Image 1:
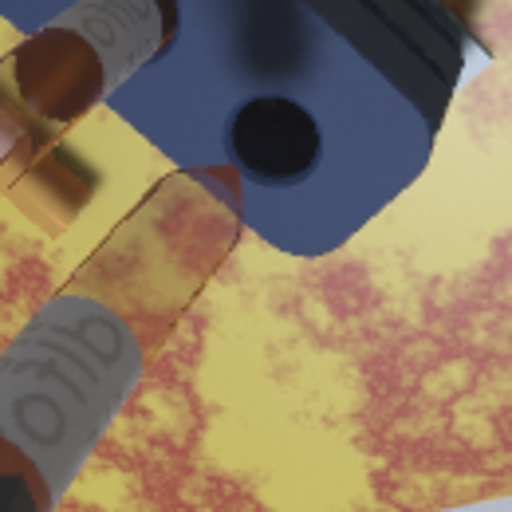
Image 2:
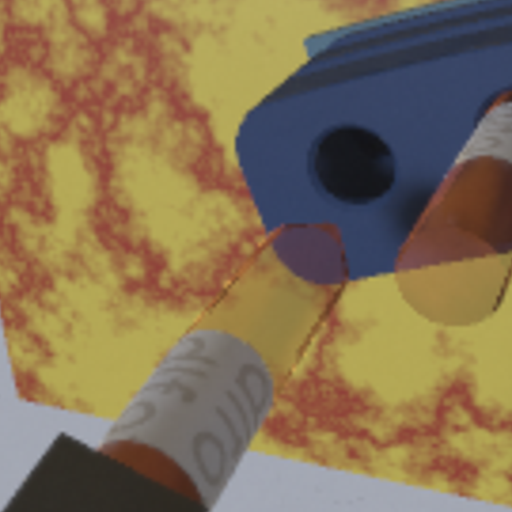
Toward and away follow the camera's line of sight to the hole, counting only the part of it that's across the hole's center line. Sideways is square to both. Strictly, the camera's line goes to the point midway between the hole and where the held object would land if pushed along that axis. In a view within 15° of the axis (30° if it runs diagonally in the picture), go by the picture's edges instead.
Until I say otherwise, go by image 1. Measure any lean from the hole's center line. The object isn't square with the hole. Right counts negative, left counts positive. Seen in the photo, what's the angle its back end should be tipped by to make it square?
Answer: -5°

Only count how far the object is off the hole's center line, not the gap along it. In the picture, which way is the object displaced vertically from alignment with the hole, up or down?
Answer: Up

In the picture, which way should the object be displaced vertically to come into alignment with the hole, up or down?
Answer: Down
